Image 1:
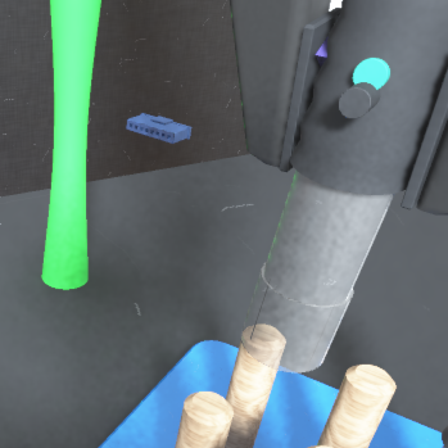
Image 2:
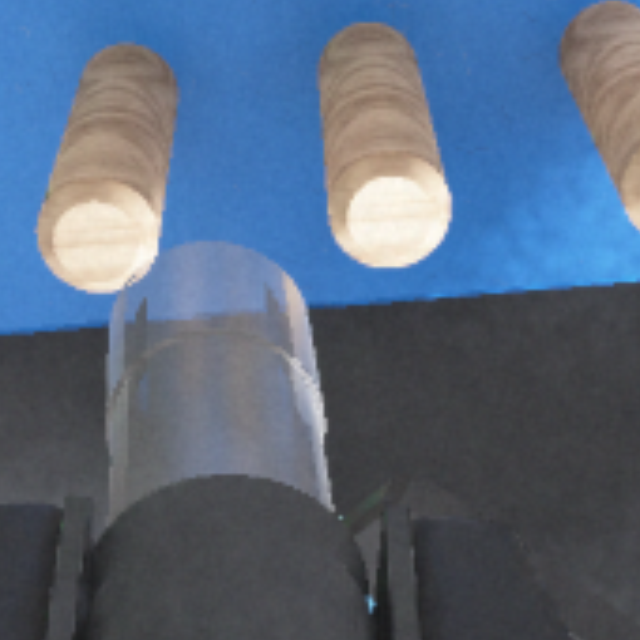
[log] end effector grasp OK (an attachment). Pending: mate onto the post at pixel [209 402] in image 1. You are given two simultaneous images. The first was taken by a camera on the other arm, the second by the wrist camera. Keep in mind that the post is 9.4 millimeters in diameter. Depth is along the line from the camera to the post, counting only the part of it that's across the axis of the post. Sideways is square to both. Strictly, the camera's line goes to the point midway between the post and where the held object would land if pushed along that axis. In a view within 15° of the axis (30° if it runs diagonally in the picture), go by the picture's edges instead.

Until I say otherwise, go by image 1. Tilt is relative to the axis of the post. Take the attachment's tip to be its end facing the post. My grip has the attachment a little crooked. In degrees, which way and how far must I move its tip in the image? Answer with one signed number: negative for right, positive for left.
-3°
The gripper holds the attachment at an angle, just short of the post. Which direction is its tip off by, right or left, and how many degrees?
Left, 3 degrees
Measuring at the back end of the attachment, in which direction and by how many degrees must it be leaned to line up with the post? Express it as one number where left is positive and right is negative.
+3°
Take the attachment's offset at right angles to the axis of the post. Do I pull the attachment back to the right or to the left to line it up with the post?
left
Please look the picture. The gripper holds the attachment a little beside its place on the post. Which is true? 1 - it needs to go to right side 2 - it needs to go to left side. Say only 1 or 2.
2
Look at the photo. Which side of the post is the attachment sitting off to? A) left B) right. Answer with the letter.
B
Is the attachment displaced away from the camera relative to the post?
No
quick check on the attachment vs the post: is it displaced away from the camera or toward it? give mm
toward the camera, 2.0 mm
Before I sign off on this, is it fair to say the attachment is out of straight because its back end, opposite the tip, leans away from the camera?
No
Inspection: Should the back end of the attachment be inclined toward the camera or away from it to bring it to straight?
The back end should be inclined 2° away from the camera.
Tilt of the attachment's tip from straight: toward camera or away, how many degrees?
Away, 2°
